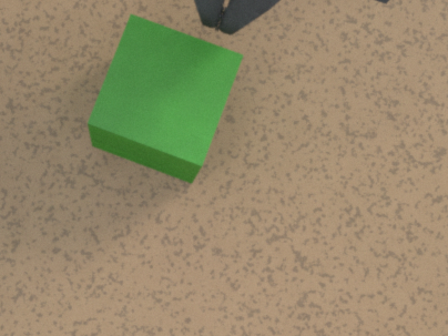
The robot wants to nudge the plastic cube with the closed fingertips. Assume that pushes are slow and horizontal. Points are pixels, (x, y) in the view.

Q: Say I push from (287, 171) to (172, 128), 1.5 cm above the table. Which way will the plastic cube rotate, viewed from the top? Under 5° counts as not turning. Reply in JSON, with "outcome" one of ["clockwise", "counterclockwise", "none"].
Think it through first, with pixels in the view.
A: In the view, it goes mostly left.
The center of mass is at (163, 103). Projected to the push's height, it's at (161, 109).
The push's line passes below the center of mass.
Pushing left, below the center of mass, turns it clockwise.
Answer: {"outcome": "clockwise"}
